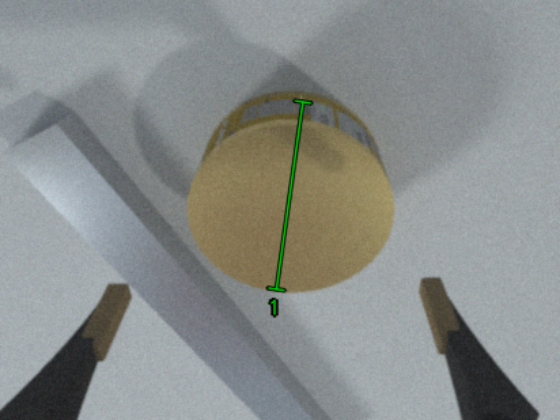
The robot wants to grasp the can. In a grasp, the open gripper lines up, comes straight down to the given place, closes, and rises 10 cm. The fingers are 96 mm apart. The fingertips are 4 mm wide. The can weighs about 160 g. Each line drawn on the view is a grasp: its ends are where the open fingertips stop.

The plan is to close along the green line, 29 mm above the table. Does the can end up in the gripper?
Yes
